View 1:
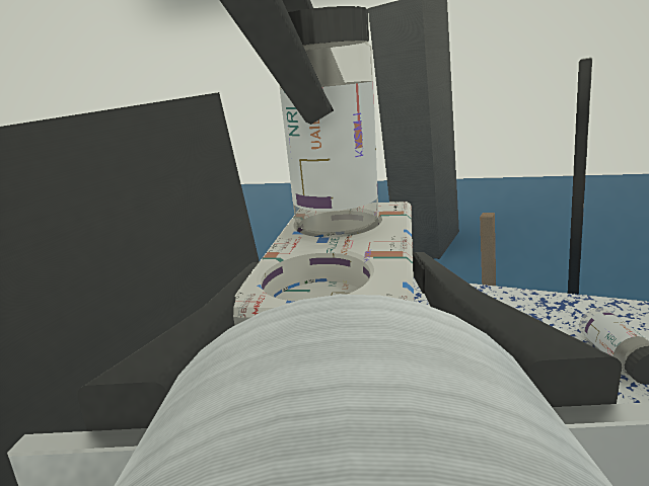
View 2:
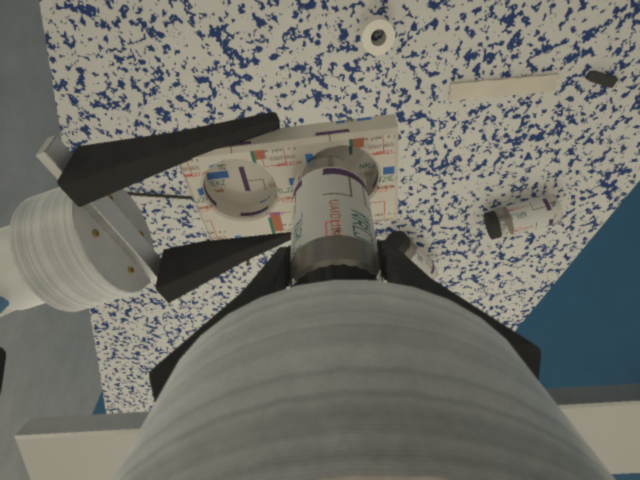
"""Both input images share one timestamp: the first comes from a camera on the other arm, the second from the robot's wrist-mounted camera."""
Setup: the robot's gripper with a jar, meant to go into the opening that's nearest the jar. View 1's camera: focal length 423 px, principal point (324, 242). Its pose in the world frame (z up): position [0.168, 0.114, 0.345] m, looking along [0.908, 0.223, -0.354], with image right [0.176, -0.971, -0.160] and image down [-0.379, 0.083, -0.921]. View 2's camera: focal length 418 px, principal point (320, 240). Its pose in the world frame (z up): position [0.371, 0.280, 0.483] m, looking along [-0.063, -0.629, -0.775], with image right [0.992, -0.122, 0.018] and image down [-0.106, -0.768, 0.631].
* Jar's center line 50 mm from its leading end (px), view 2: (333, 247)
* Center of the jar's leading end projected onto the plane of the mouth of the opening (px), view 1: (337, 225)
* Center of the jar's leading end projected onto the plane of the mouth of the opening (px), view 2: (329, 183)
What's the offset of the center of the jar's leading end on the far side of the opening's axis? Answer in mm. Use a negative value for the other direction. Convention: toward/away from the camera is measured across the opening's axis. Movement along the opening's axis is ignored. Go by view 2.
1.1
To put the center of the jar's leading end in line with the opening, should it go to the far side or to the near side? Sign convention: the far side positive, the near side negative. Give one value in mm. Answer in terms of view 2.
-1.1
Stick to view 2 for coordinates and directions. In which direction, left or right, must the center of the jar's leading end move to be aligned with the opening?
Right
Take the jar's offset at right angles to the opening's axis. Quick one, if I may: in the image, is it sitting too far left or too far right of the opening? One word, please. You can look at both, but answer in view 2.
left
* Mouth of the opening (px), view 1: (337, 221)
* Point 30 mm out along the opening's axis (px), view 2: (344, 214)
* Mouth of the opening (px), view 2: (341, 180)
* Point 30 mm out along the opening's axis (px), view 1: (332, 163)
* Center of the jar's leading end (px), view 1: (337, 220)
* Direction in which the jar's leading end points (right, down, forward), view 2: [-0.03, -0.69, 0.72]
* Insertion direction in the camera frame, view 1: [0.09, 0.92, 0.37]
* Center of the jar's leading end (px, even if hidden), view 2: (329, 185)
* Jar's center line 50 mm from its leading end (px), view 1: (328, 116)
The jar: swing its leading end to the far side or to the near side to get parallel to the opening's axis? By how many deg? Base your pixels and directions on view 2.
0°
